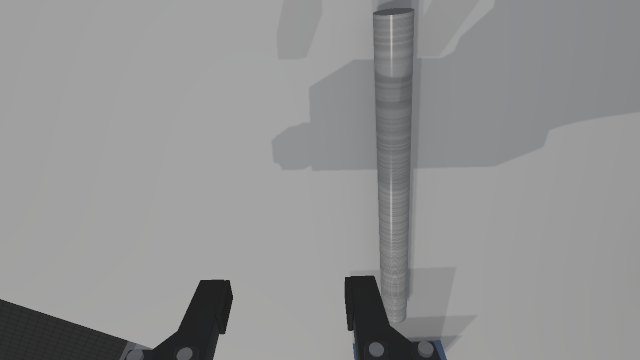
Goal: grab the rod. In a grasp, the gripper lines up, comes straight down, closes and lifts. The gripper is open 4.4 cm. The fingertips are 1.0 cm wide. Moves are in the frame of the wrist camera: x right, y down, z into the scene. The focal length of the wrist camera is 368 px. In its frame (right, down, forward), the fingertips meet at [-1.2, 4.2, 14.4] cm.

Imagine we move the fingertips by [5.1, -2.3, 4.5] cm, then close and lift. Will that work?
No.

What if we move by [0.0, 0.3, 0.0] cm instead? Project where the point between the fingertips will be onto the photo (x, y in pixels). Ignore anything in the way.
[288, 295]

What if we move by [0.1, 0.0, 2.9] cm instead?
[296, 269]

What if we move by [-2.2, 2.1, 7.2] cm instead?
[260, 286]

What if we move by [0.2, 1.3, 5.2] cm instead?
[300, 282]

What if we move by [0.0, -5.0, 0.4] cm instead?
[289, 159]

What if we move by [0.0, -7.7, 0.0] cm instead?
[288, 88]

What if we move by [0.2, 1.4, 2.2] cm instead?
[297, 302]
